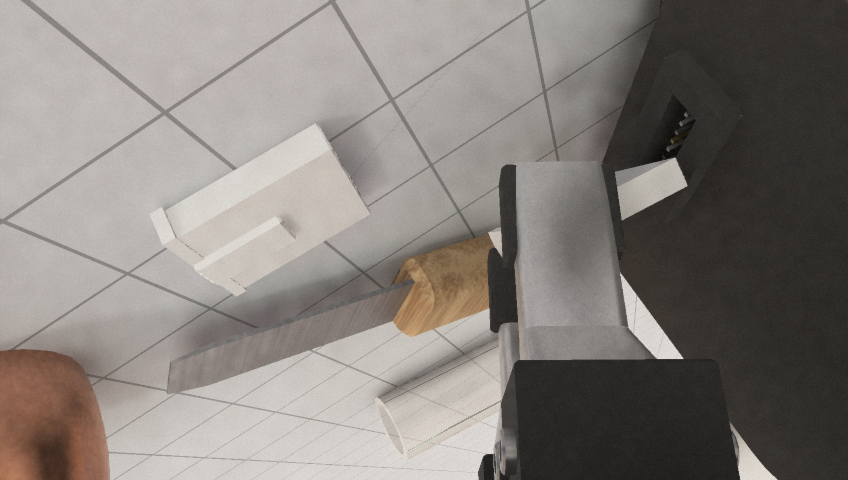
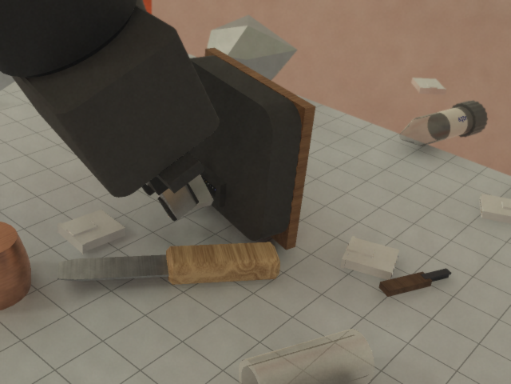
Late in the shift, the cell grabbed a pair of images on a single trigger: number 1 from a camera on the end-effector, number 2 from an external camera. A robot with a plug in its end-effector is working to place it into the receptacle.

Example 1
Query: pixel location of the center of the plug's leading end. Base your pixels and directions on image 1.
(645, 178)

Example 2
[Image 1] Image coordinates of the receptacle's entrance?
(662, 149)

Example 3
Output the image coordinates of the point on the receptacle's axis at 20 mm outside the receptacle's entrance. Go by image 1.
(565, 198)

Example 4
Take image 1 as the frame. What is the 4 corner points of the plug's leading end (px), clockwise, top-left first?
(609, 172), (676, 156), (689, 185), (620, 196)

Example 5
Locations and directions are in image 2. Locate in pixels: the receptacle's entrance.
(204, 183)

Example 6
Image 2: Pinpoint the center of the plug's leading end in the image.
(203, 185)

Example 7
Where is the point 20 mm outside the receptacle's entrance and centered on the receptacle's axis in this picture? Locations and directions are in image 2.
(173, 190)

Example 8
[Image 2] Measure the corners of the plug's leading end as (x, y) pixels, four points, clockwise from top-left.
(196, 166), (214, 200), (211, 204), (194, 171)

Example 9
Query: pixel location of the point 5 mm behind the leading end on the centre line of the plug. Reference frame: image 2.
(196, 187)

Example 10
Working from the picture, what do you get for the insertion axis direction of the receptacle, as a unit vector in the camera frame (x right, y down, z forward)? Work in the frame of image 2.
[0.82, -0.22, 0.53]

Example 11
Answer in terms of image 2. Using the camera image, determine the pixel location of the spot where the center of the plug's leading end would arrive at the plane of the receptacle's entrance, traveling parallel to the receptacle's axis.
(209, 184)

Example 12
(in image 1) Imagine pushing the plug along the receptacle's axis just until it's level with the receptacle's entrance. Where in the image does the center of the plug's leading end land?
(661, 170)

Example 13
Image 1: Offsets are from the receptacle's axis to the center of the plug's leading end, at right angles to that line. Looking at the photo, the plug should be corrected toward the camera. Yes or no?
Yes

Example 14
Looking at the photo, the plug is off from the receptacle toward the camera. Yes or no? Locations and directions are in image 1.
No

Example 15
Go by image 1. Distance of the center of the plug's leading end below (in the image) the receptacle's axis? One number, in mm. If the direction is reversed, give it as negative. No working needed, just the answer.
3.2

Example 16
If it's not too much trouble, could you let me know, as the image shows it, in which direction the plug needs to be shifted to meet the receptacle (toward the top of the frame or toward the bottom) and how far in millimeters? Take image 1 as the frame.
Toward the top of the frame, 3.2 mm

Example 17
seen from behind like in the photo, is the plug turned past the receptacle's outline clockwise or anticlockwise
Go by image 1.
clockwise

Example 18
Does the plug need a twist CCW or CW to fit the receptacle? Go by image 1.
It needs a 28° twist CCW.

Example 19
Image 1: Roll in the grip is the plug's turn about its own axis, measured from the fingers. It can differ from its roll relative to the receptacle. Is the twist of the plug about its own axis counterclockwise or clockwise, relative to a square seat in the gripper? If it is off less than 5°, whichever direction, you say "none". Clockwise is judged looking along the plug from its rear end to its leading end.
Clockwise
